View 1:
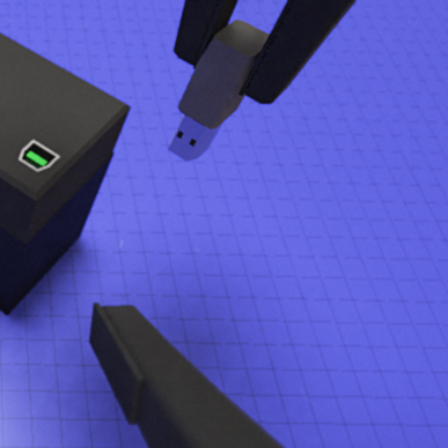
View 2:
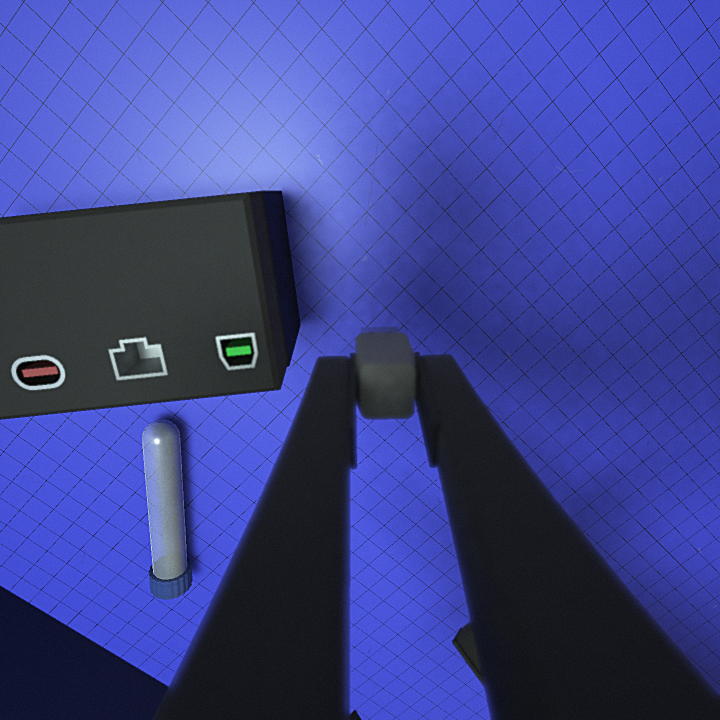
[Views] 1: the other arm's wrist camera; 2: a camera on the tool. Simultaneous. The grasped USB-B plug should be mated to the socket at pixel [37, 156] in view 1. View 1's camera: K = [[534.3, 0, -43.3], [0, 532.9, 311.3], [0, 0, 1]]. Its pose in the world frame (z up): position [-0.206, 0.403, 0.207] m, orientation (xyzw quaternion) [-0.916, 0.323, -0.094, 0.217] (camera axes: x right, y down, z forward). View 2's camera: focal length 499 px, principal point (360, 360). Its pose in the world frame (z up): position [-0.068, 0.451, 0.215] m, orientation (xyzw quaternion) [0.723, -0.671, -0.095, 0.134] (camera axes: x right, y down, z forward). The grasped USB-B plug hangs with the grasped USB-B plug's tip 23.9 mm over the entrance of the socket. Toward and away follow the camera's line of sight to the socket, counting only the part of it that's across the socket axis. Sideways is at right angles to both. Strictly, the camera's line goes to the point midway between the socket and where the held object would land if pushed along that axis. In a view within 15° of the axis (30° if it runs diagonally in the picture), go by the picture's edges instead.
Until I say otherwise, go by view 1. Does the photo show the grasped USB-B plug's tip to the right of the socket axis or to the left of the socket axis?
Right
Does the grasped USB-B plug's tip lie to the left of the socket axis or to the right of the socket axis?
Right
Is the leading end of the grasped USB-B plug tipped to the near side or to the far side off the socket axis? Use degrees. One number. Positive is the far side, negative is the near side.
-2
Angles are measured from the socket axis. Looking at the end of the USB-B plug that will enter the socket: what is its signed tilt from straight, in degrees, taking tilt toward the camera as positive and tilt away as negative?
2°
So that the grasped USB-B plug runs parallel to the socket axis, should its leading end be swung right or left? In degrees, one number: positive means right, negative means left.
-1
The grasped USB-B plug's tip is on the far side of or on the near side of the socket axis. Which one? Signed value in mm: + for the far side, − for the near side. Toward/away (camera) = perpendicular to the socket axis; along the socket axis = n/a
-5.7
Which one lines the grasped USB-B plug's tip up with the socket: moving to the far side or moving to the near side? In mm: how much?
Far side, 5.7 mm
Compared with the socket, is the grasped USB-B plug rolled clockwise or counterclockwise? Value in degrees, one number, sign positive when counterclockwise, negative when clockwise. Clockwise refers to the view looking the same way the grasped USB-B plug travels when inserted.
-5
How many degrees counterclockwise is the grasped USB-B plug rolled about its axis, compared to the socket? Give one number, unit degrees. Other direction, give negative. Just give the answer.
-5
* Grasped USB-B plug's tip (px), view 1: (185, 149)
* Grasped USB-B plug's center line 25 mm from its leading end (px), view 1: (233, 57)
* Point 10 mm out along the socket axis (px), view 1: (43, 131)
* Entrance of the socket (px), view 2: (238, 351)
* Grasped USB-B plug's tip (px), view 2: (378, 342)
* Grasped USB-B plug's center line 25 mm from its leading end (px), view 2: (385, 382)
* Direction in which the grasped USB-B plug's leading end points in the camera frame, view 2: [-0.01, -0.30, 0.95]
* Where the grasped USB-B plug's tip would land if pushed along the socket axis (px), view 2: (371, 316)
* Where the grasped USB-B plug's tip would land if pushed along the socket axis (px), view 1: (151, 209)
